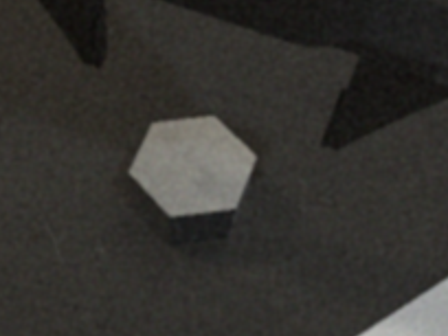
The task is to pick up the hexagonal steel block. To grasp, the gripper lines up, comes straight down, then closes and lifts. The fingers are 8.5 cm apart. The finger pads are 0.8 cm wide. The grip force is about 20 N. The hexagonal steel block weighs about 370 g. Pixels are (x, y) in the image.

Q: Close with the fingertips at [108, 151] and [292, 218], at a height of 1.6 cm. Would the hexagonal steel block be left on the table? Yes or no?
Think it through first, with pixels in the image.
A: Way in: clear.
The fingers overlap it by 0.9 cm from their tips.
Width at the pads: 4.7 cm
Once gripped, the pads press on it head-on.
Weight: about 370 g
Center of mass: [191, 181], 0.2 cm horizontally from the middle of where it's gripped
The pads can hold that.
Answer: No
